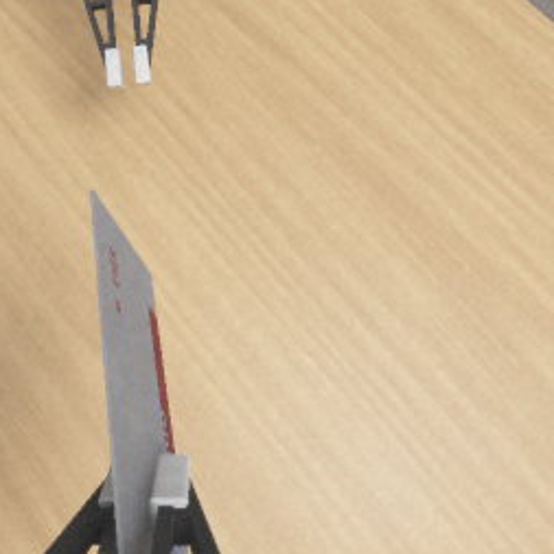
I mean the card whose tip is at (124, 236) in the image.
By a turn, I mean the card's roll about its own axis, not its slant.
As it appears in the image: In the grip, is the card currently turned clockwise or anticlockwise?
Anticlockwise
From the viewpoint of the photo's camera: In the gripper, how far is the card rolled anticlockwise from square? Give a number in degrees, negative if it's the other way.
11
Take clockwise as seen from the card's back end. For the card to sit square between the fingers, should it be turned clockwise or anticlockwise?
Clockwise
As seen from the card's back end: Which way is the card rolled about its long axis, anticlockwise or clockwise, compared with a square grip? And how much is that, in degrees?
Anticlockwise, 11 degrees
